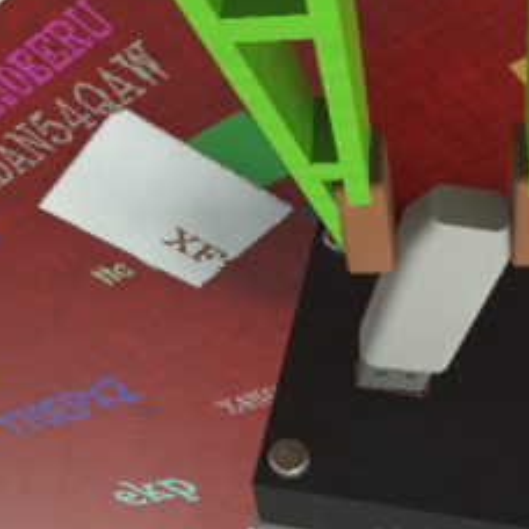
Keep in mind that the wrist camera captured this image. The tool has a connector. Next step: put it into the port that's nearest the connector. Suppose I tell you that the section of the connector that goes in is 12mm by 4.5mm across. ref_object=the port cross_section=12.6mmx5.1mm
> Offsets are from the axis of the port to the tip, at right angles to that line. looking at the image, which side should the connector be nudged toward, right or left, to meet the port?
right
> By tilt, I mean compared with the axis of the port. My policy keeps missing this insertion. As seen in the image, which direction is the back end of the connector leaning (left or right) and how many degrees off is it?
Right, 10 degrees
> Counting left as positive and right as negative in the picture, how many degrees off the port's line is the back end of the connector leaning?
-10°
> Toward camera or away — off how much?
3.3 mm toward the camera.
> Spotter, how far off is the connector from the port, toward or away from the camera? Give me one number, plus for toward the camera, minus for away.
+3.3 mm
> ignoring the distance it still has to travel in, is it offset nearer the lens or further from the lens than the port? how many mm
nearer the lens, 3.3 mm
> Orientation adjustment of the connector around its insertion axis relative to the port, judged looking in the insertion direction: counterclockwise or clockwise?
clockwise
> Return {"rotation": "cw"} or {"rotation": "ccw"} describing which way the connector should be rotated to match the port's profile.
{"rotation": "cw"}
